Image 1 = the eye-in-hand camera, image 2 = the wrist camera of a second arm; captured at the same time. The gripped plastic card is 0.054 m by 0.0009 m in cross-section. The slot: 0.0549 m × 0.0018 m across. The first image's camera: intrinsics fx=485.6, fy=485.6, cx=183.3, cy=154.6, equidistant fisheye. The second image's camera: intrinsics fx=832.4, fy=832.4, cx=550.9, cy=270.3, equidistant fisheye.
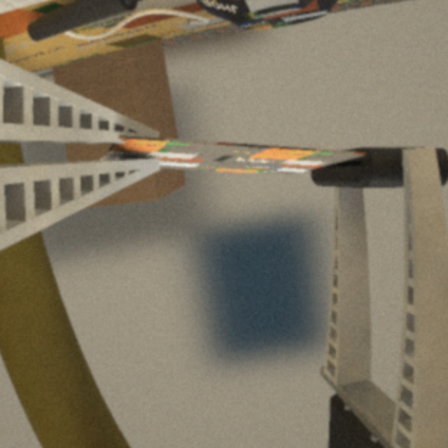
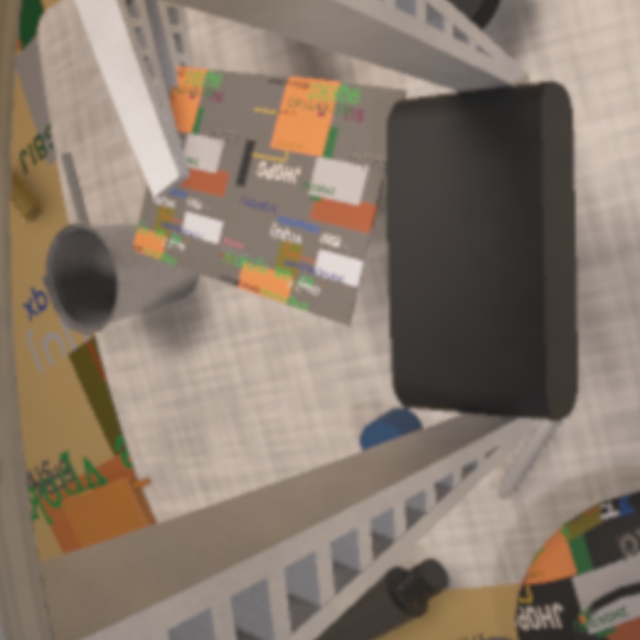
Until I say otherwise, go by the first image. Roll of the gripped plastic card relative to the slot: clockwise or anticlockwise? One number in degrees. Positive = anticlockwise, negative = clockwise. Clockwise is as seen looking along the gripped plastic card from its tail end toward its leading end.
7
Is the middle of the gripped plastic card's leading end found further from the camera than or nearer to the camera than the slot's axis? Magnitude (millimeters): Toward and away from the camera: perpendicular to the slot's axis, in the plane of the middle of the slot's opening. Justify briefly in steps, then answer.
The first image: leading end at [325, 164], slot at [334, 164]
The second image: leading end at [376, 207], slot at [406, 247]
Let g be the gap along the axis, d the offset away from the first image's camera, and s the offset downward in the first image
s ≈ 0.0 mm
In the first image it looks 3.9 mm out along the axis: 0.93 g + 0.37 d = 3.9
In the second image it looks -8.9 mm across the axis (down is positive): 1.0 d + 0.02 s = -8.9
Solving: g = 7.7 mm, d = -8.9 mm
Answer: Nearer, 8.9 mm
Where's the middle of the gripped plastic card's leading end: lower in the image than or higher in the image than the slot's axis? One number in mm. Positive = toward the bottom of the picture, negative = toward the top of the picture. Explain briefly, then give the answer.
Leading end at [325, 164], slot at [334, 164]
Gap along the axis ≈ 7.7 mm
Pushed straight in, it lands at [342, 164]
Its miss has a component of 0.0 px toward the top of the picture
Scale that way ≈ 2.44 px/mm
Offset = 0.0 / 2.44 = 0.0 mm
Answer: 0.0
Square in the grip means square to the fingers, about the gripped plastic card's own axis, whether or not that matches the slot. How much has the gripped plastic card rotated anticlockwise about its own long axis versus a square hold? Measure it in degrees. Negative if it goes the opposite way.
10
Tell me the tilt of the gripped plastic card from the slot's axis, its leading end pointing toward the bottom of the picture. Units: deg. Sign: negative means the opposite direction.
3
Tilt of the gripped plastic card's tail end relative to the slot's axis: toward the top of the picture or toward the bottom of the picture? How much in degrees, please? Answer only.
Up, 3°
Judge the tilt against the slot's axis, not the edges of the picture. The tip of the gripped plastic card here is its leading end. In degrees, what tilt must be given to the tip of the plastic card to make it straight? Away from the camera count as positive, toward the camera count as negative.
-13°
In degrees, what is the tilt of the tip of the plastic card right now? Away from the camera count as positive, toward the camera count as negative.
+13°
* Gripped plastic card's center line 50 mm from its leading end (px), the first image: [206, 158]
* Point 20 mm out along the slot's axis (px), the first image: [289, 164]
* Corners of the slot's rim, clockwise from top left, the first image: [314, 164], [360, 160], [360, 165], [314, 168]
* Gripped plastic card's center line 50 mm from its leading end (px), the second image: [231, 175]
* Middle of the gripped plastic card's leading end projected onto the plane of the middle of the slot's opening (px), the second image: [405, 205]
